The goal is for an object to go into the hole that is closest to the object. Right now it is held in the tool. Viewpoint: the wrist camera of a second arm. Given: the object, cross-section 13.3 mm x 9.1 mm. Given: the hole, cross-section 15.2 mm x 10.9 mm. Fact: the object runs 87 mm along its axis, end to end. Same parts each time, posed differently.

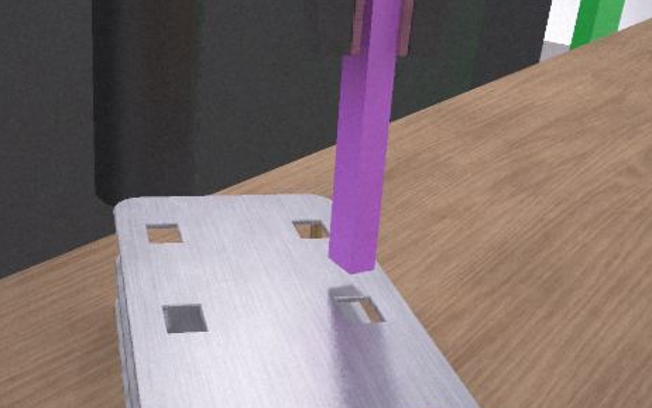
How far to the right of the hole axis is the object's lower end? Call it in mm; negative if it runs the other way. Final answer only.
-5

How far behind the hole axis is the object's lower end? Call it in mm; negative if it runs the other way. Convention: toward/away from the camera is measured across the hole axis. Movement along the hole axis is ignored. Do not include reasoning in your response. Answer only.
+15

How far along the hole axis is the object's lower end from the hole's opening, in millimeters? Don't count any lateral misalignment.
7 mm

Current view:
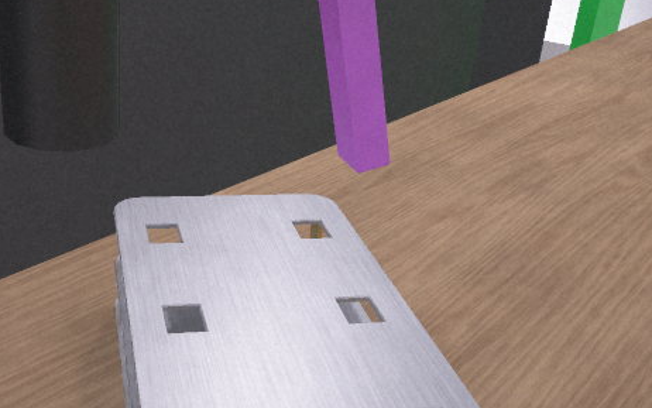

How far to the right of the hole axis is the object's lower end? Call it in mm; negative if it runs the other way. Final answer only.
-4

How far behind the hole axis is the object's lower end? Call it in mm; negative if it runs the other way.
-14

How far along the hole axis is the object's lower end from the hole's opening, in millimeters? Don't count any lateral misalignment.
52 mm

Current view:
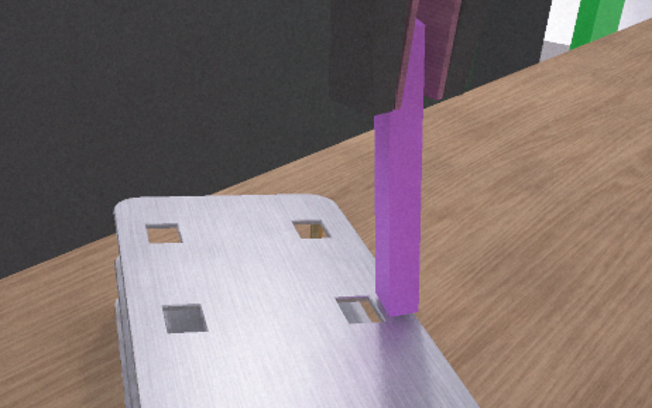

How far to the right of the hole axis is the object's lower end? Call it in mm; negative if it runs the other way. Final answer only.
+11

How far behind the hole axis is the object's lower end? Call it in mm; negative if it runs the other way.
+5

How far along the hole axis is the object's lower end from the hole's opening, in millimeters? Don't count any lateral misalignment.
1 mm

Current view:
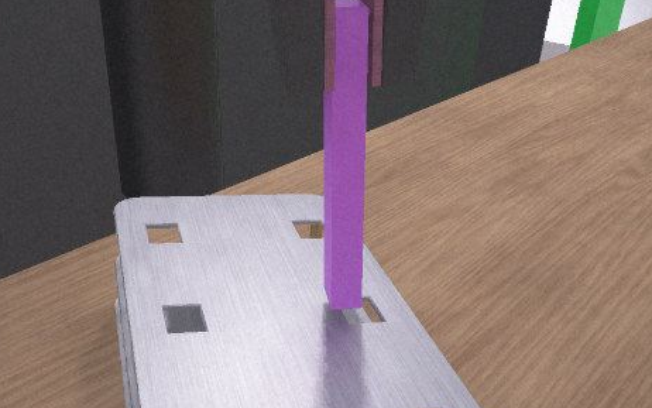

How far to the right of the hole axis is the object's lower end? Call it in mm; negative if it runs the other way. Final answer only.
-6

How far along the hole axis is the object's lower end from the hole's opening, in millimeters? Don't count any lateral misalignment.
3 mm

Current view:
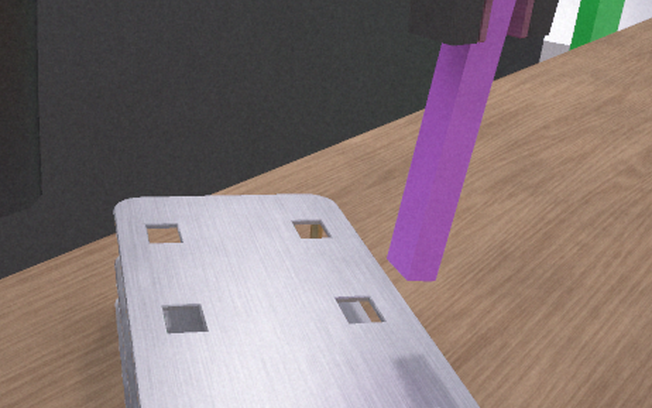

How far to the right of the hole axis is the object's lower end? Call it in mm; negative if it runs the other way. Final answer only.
+13

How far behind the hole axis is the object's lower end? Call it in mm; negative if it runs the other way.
-7

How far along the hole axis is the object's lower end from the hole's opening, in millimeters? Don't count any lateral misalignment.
19 mm

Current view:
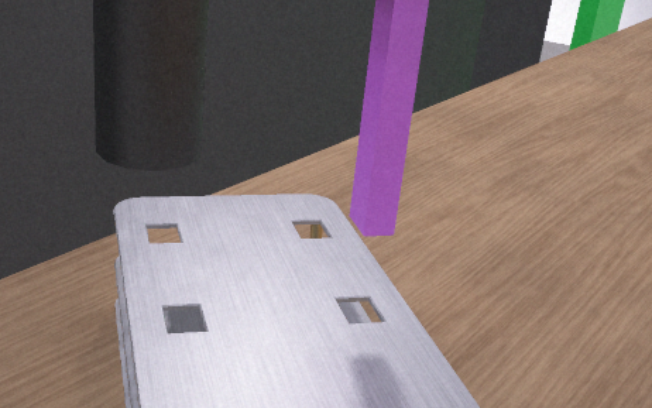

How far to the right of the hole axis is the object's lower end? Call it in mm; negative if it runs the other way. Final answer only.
0

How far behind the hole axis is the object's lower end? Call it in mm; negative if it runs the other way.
0

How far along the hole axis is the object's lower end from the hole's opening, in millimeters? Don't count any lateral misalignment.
27 mm

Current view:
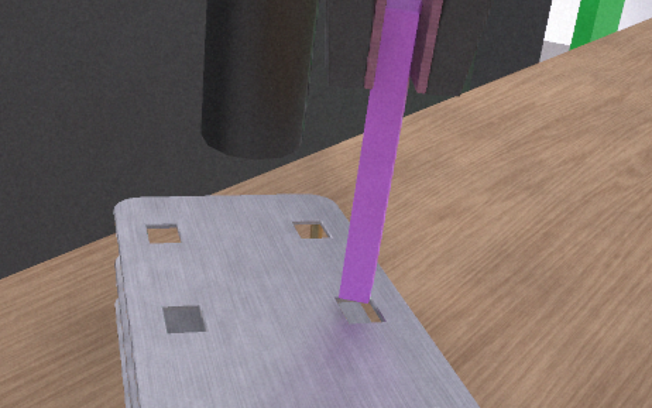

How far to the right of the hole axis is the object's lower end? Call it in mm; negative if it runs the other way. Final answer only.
-2

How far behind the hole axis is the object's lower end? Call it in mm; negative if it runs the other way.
+5

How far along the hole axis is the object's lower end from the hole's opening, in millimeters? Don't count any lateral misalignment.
4 mm
